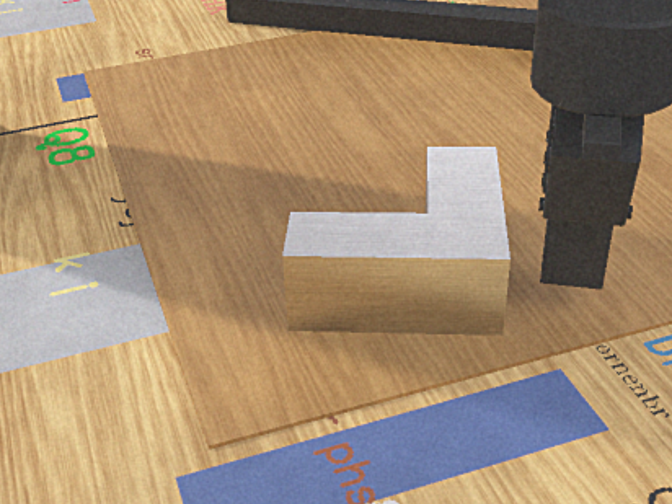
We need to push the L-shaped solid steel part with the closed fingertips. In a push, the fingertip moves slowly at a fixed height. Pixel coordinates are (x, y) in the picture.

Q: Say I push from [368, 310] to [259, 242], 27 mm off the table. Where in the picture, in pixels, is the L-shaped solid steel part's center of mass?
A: [421, 250]

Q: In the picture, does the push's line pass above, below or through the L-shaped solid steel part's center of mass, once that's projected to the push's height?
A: Below it

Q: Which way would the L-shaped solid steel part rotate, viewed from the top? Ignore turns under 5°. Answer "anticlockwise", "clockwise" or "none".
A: clockwise
